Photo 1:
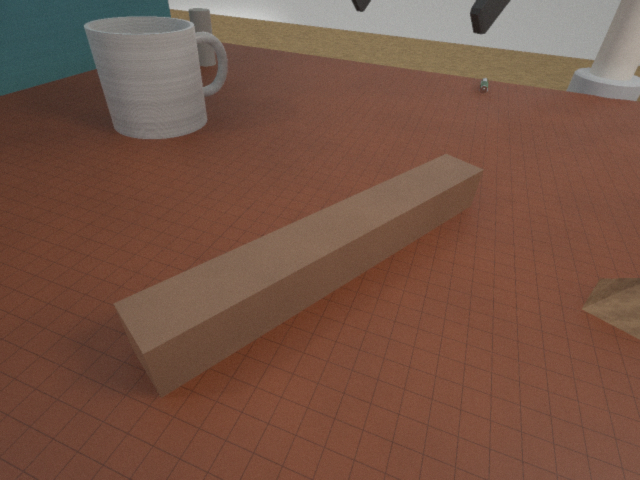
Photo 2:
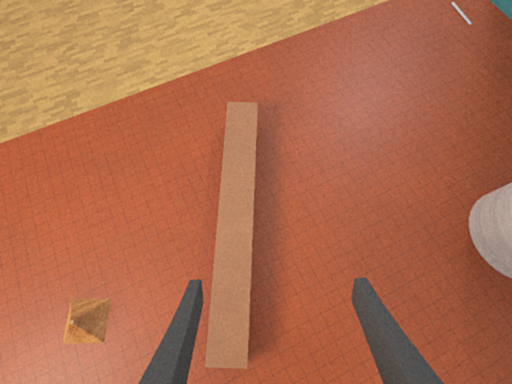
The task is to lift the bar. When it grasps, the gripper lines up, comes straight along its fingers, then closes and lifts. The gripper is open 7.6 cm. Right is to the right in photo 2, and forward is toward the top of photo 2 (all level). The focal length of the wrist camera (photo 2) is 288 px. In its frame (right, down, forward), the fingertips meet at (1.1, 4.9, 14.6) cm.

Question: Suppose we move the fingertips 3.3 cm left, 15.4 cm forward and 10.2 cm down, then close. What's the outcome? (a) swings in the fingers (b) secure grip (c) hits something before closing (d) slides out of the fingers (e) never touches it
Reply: b
